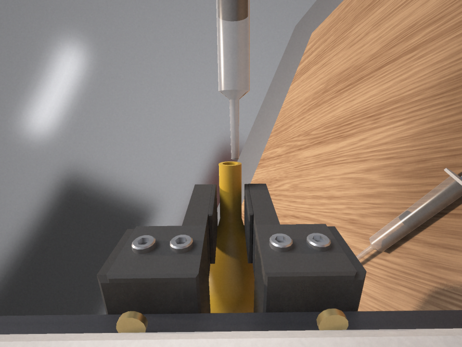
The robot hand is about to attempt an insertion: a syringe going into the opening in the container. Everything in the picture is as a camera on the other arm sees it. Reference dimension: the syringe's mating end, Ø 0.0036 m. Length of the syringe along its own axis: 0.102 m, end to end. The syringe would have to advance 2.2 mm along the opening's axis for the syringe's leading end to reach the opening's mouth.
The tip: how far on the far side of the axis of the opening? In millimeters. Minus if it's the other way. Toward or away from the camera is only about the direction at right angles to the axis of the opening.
-1.9

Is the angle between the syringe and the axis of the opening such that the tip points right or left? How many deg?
0°

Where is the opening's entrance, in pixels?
x=230, y=163

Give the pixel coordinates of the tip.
x=235, y=158

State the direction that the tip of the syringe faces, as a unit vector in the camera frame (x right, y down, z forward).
[0.02, 0.97, 0.23]

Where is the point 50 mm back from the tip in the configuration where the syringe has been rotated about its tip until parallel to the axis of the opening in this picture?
x=233, y=12

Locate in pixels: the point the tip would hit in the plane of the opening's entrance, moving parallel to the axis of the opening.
x=235, y=164
